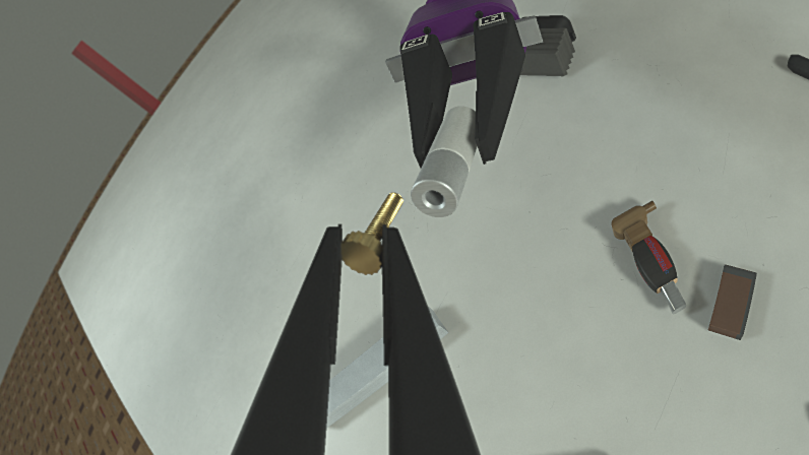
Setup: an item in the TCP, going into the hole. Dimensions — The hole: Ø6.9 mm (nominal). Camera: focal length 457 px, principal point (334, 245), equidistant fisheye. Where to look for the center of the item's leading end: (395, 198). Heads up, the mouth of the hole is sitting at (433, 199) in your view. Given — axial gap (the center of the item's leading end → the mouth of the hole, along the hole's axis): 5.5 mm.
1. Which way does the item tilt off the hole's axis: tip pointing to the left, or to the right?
Right
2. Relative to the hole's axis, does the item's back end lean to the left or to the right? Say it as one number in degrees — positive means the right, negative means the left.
-3
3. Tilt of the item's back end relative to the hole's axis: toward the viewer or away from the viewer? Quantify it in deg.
1° toward
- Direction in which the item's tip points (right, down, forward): [0.45, -0.67, 0.59]
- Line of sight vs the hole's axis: 43°
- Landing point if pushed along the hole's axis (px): (400, 188)
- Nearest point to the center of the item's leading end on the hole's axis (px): (429, 210)
